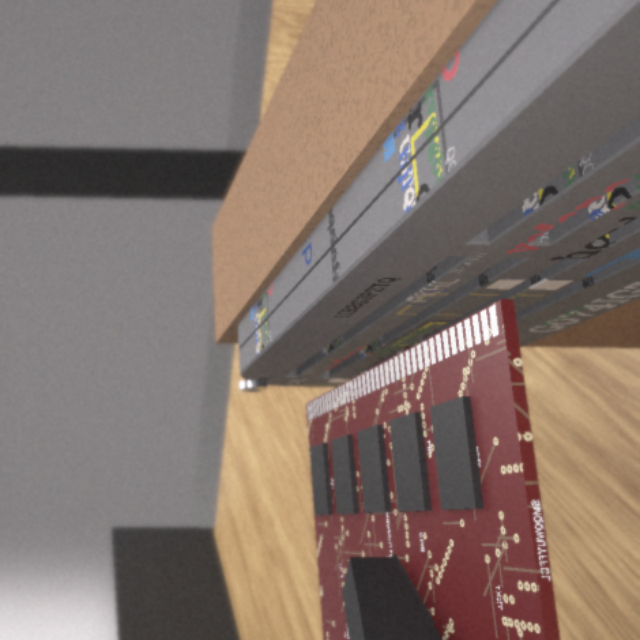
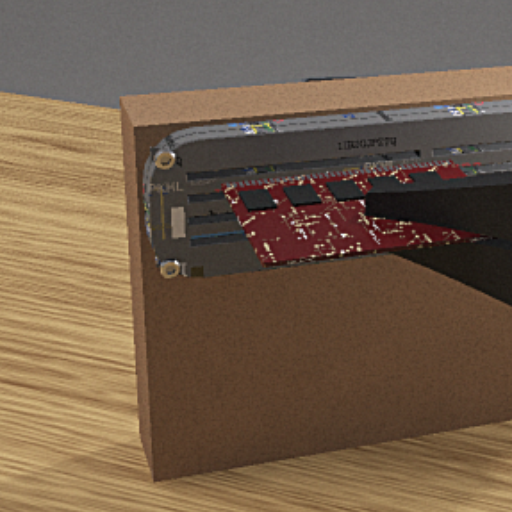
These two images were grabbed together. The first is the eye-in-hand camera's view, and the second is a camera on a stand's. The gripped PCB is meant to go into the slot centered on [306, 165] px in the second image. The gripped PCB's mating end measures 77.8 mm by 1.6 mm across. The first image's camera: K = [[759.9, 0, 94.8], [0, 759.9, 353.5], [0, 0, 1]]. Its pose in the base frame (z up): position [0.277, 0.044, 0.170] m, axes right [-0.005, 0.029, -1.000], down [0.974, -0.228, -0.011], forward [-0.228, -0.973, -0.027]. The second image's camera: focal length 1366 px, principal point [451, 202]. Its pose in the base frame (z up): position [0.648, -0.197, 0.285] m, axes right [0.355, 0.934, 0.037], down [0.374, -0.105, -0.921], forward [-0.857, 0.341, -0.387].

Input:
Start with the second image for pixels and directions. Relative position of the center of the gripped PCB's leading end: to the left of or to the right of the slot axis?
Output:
right
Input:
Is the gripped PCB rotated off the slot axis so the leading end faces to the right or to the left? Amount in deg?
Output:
1° right
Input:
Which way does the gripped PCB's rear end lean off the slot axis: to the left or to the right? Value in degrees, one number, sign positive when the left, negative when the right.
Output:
1
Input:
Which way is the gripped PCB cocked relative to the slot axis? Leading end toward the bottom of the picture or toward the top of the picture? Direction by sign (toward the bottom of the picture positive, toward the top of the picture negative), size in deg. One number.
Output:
-1
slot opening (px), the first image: [351, 333]
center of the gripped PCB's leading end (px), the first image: [378, 366]
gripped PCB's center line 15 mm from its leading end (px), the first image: [387, 456]
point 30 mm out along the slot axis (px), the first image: [364, 502]
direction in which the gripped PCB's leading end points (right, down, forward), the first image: [-0.01, -0.98, 0.22]
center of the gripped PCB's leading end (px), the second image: [339, 173]
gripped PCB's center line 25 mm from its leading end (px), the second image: [361, 203]
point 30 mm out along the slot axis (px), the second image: [332, 199]
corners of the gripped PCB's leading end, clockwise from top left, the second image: [226, 182], [446, 160], [446, 164], [226, 187]
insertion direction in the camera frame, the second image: [-0.35, -0.37, 0.86]
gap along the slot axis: 7.9 mm
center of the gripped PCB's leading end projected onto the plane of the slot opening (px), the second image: [332, 164]
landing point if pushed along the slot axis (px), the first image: [374, 320]
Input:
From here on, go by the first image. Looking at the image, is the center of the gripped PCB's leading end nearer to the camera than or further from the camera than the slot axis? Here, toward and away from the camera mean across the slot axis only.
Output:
nearer
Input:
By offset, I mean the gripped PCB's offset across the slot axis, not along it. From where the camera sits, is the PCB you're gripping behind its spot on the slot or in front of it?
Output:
In front
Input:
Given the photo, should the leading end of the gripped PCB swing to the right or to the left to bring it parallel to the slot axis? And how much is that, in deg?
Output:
1° right
